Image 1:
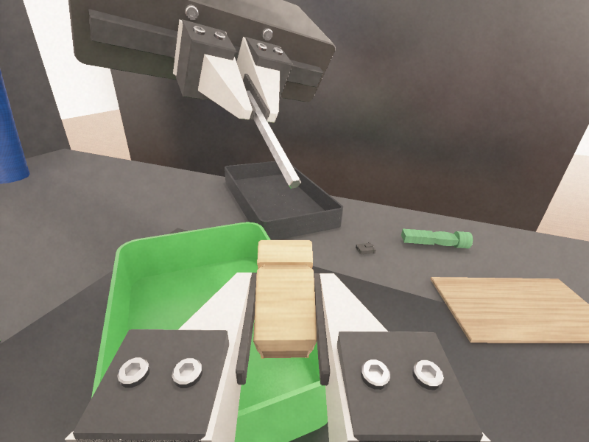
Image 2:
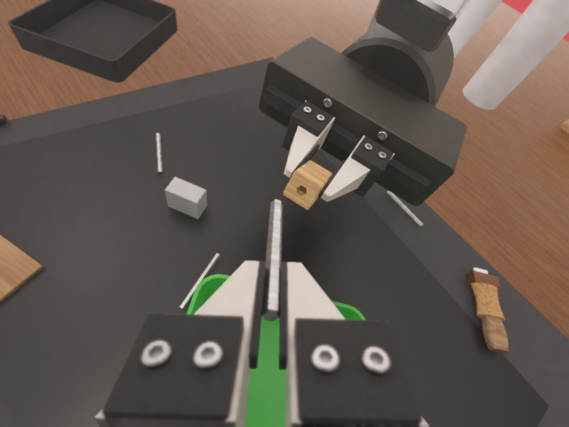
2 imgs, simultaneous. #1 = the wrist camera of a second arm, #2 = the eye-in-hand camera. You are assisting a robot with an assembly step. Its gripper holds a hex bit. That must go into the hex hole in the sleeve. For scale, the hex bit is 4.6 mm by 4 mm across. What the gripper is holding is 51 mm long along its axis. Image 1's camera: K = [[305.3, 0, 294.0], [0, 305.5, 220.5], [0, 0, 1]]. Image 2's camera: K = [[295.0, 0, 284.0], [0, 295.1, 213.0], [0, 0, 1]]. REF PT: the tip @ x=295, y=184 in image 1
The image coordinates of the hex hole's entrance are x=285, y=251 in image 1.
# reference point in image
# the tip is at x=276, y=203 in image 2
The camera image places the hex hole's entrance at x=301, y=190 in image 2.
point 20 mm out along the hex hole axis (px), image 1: x=285, y=194
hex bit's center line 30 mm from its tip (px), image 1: x=263, y=126
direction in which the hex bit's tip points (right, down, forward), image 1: [0.39, 0.77, -0.50]
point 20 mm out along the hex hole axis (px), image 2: x=287, y=205
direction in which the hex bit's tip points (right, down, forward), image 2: [0.00, -0.54, 0.84]
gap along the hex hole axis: 24 mm
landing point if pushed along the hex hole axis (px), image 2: x=295, y=186
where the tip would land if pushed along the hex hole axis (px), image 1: x=296, y=250

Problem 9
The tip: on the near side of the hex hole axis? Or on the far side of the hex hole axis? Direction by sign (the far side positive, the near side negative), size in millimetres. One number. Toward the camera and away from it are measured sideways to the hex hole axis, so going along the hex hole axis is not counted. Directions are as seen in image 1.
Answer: 0

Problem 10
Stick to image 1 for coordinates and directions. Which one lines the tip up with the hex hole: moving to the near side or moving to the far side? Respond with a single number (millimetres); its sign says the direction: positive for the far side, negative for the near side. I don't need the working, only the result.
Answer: 0

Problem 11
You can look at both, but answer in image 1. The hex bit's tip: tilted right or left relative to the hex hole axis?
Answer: right

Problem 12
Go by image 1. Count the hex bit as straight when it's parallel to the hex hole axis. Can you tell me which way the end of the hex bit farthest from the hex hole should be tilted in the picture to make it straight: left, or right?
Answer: Right

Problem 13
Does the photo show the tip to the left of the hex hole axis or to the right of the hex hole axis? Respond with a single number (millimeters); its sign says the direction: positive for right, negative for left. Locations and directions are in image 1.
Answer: 3

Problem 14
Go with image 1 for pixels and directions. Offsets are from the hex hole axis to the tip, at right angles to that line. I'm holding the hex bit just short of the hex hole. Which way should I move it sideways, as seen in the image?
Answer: Left.

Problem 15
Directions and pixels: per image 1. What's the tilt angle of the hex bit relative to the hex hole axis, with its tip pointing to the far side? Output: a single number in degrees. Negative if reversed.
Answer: -1

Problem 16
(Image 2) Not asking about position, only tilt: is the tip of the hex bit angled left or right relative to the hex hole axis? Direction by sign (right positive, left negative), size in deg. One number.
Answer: -19

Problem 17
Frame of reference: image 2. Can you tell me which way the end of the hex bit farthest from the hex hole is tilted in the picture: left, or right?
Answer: Right
